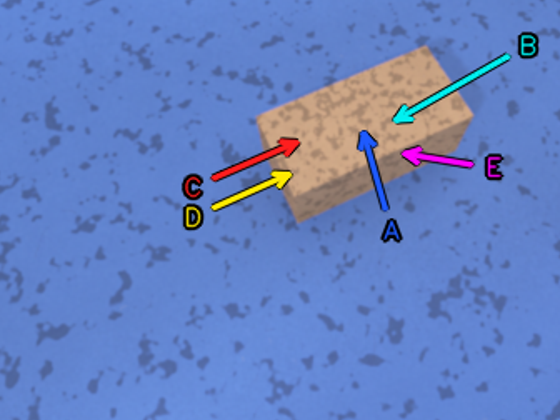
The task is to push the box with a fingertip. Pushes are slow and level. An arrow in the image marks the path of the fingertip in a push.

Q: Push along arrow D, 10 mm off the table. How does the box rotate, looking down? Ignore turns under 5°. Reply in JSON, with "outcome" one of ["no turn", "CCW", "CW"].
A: {"outcome": "no turn"}
